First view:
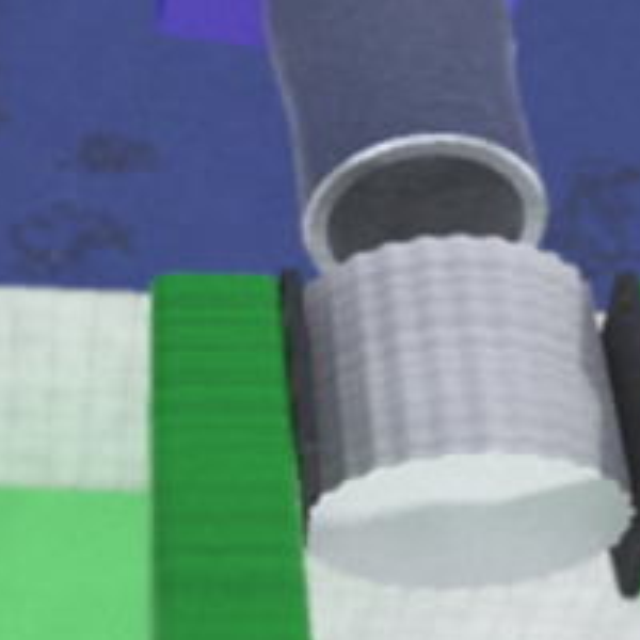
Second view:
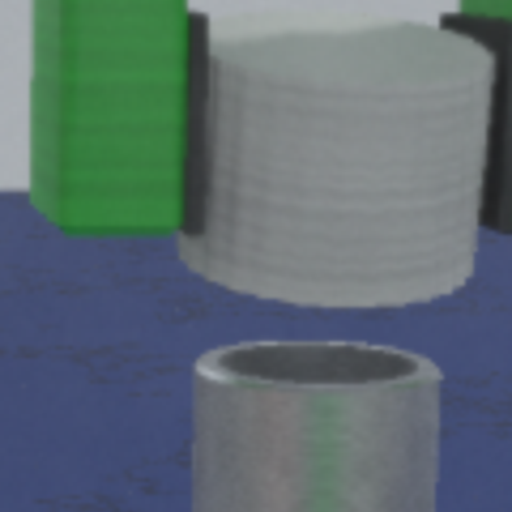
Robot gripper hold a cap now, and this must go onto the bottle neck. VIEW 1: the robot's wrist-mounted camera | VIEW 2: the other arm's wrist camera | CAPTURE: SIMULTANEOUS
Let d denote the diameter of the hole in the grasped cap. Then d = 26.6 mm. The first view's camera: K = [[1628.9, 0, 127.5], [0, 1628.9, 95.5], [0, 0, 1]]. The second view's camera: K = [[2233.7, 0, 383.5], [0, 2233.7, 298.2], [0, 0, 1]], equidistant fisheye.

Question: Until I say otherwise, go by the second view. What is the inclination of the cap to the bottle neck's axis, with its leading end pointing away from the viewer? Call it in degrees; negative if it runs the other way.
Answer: 10

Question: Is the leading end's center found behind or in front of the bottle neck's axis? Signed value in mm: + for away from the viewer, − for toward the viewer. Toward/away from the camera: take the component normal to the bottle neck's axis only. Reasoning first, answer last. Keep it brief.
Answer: The second view: leading end at (324, 255), bottle neck at (317, 363)
The first view: leading end at (438, 319), bottle neck at (425, 227)
Let g be the gap along the axis, d the offset away from the second view's camera, and s the offset to the right in the second view
s ≈ 0.4 mm
In the second view it looks 11.0 mm out along the axis: 0.98 g + 0.2 d = 11.0
In the first view it looks 9.3 mm out along the axis: 0.72 g - 0.6 d + 0.34 s = 9.3
Solving: g = 11.5 mm, d = -1.4 mm
=> -1.4

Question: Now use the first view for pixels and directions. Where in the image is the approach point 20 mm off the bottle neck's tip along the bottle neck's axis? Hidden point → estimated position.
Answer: (452, 375)

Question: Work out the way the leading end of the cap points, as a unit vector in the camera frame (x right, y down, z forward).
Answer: [0.01, -0.78, 0.63]

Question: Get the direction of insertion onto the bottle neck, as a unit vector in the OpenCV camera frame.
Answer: [0.00, -0.65, 0.76]

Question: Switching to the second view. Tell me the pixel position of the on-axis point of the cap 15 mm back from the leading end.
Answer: (336, 114)

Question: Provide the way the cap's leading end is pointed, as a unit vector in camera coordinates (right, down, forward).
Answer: [-0.08, 0.94, 0.34]

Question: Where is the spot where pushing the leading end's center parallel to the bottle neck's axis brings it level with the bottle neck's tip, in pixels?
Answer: (321, 366)

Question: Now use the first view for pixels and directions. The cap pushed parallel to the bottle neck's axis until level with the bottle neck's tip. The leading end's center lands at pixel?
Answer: (423, 237)

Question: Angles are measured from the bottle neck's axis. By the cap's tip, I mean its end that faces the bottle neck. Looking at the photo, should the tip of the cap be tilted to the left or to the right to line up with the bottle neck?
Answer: To the left.

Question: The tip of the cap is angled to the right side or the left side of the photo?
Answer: It is angled to the right side.
